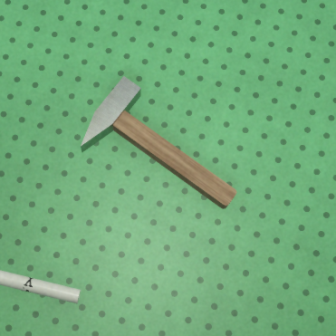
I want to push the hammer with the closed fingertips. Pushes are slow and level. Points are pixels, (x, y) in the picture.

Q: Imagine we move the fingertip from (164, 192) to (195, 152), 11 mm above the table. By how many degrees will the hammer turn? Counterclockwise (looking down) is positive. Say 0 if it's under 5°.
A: 19
